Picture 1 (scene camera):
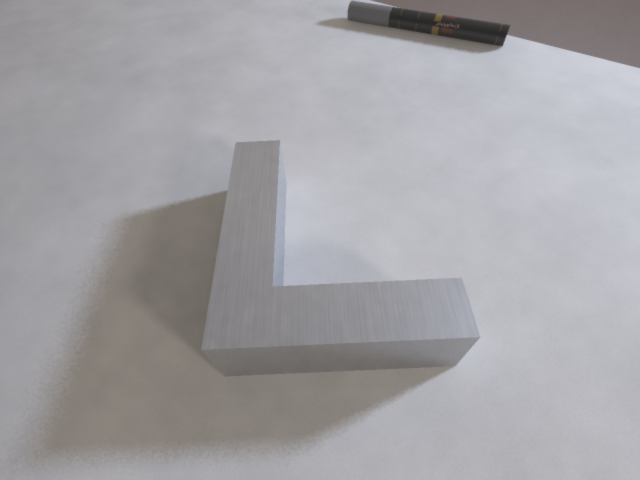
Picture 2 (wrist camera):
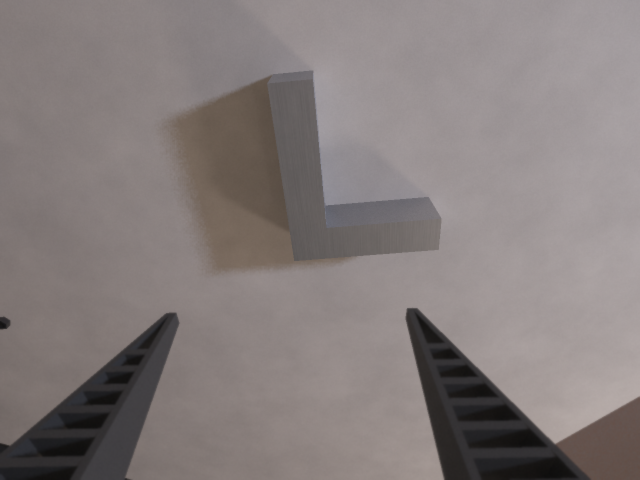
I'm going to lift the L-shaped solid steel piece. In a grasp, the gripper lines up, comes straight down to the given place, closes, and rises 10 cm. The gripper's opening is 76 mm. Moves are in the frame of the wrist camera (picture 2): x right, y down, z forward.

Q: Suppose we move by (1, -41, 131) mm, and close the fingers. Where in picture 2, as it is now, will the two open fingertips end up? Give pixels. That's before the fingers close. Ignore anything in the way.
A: (251, 217) and (362, 215)

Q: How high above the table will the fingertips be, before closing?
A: 12 mm

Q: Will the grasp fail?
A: Yes.
